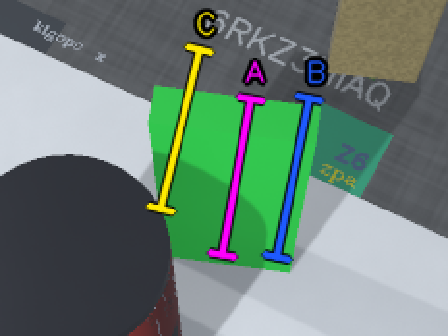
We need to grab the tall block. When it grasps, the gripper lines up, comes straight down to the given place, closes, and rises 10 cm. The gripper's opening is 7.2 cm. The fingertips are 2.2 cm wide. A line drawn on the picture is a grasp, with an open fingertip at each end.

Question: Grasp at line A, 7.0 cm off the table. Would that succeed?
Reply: Yes
